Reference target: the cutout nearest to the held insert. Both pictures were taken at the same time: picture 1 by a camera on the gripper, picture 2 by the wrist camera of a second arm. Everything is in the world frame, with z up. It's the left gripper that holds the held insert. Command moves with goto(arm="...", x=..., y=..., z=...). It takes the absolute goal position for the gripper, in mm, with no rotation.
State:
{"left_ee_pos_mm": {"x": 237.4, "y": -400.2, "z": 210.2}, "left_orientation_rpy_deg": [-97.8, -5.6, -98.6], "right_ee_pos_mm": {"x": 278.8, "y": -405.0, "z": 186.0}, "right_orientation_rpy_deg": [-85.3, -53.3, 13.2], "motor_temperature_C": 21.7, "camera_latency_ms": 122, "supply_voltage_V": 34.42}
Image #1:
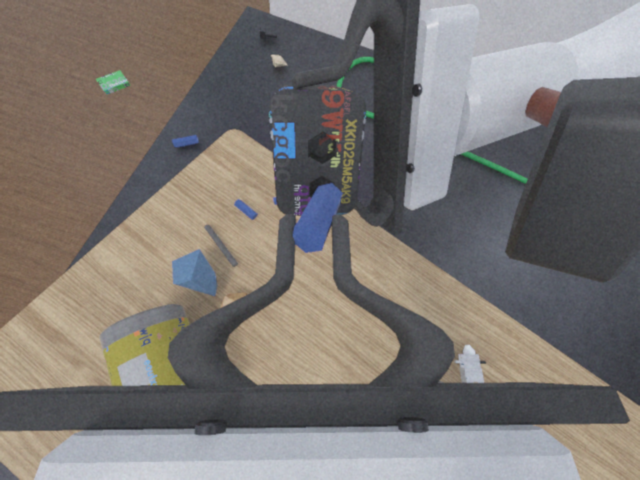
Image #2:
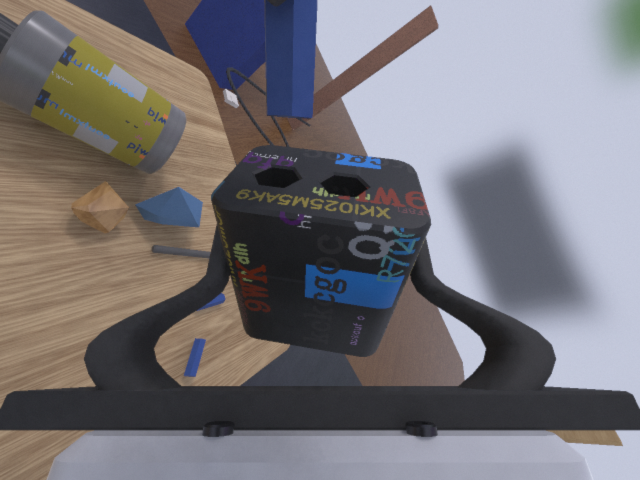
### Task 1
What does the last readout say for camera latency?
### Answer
122 ms
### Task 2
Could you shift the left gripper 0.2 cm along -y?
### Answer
goto(arm="left", x=237.4, y=-402.2, z=210.2)
